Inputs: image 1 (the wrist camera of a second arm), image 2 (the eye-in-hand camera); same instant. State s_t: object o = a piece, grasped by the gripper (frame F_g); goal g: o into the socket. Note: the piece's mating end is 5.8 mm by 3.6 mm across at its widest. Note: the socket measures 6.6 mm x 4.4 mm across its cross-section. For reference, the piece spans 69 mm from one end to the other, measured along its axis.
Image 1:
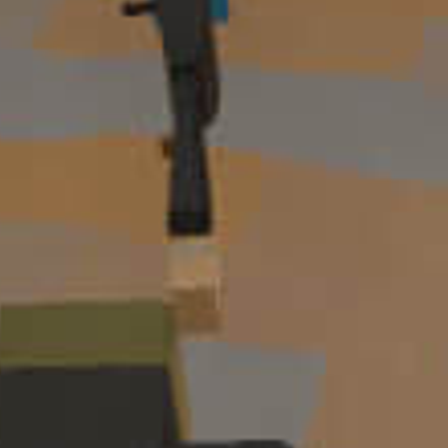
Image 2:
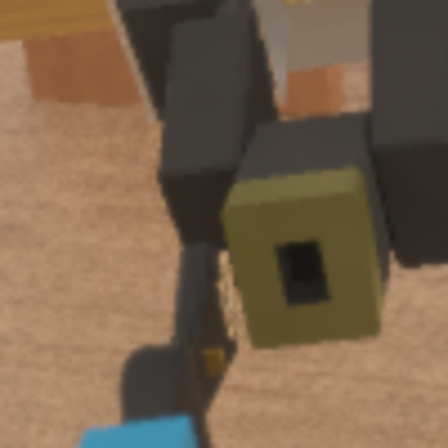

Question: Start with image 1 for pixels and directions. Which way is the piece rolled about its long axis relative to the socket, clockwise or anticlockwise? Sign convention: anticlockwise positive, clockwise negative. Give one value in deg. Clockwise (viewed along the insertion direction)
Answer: -1
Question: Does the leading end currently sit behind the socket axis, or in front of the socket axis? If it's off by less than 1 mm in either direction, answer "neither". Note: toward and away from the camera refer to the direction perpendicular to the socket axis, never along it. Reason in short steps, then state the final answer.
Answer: Image 1: leading end at (197, 311), socket at (99, 369)
Image 2: leading end at (214, 281), socket at (302, 273)
Let g be the gap along the axis, d the offset away from image 1's camera, and s the offset to the right in image 1
s ≈ 7.3 mm
In image 1 it looks 5.5 mm out along the axis: 0.75 g - 0.66 d + 0.03 s = 5.5
In image 2 it looks 2.9 mm out along the axis: 0.42 g + 0.76 d + 0.5 s = 2.9
Solving: g = 4.2 mm, d = -3.3 mm
Final answer: in front
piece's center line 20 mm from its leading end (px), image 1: (191, 140)
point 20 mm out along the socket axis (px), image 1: (117, 198)
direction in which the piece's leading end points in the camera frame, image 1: [0.09, 0.79, -0.61]
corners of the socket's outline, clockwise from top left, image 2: (274, 245), (318, 239), (330, 301), (287, 306)
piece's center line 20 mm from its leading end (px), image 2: (192, 367)
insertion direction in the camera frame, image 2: [0.04, -0.50, 0.86]
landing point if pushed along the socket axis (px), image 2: (220, 263)
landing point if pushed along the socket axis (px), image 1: (195, 349)
